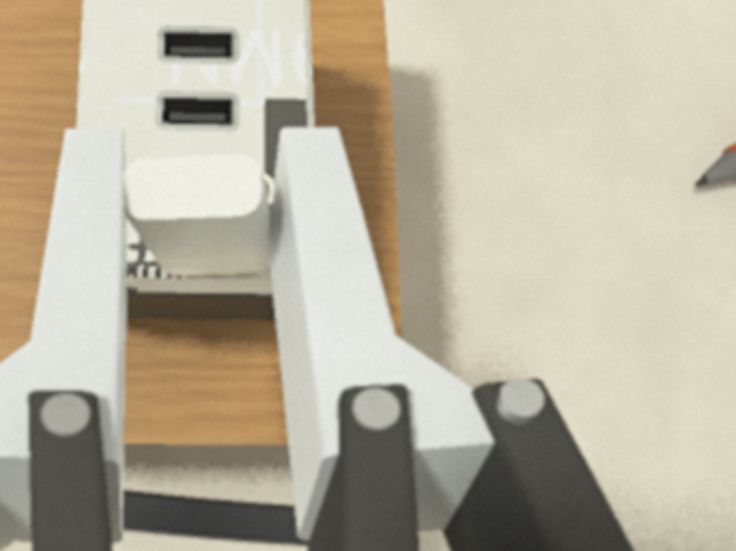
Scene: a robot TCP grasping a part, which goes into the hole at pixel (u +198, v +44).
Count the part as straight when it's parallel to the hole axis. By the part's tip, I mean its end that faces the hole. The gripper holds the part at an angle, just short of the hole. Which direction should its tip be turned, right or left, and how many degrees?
Left, 8 degrees

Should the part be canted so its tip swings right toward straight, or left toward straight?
Left

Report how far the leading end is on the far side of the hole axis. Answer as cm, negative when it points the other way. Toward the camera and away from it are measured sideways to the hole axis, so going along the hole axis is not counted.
-3.87

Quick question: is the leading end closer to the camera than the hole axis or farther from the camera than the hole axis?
closer

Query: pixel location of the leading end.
[221, 264]

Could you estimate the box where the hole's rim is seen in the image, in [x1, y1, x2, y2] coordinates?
[163, 31, 233, 58]

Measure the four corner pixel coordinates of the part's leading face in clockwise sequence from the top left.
[184, 252], [257, 249], [257, 276], [184, 278]

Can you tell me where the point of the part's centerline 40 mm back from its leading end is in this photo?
[198, 206]

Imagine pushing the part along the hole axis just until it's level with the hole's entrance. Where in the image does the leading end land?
[219, 267]
